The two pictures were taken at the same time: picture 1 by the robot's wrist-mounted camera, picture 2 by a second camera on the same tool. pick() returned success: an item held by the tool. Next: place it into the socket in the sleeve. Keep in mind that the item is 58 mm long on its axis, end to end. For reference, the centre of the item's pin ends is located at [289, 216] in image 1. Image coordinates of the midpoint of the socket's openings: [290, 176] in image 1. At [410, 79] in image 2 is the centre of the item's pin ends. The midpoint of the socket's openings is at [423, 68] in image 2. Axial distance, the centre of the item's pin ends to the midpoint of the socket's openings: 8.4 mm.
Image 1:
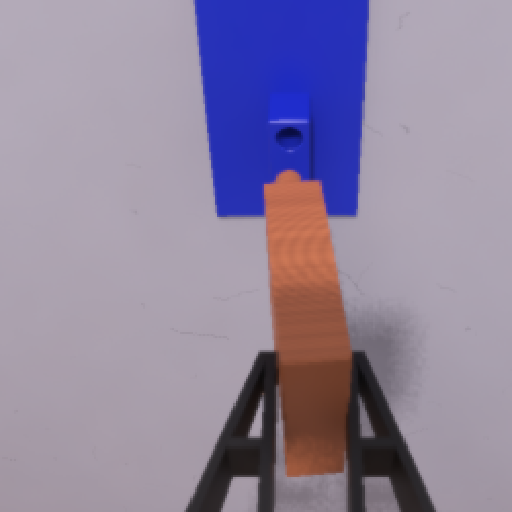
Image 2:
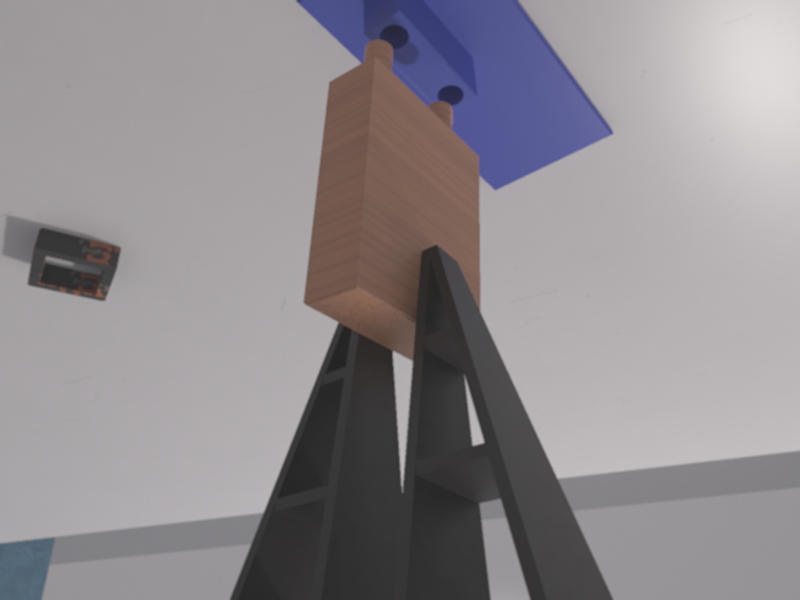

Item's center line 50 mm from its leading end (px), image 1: [311, 388]
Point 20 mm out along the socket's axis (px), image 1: [288, 230]
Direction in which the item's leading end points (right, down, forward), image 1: [-0.10, -0.79, 0.61]
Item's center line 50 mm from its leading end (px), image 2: [400, 292]
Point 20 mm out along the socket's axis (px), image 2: [427, 135]
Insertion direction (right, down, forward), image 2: [-0.03, -0.86, 0.51]
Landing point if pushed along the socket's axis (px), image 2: [409, 52]
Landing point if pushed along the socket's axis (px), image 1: [290, 194]
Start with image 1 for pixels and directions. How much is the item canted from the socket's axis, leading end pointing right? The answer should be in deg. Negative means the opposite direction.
-6
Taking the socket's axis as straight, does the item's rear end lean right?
Yes
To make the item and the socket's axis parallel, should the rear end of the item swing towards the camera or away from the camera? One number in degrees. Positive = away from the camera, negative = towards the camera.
1
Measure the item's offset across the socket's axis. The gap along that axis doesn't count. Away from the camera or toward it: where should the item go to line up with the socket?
Toward it
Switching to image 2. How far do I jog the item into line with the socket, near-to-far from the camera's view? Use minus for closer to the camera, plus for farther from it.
+4.5 mm
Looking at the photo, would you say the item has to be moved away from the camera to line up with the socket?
Yes
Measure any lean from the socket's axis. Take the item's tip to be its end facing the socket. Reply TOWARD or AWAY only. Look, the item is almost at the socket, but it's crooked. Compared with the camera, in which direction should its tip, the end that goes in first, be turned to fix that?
AWAY
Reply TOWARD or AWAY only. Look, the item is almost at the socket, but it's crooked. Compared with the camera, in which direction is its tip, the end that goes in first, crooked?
TOWARD
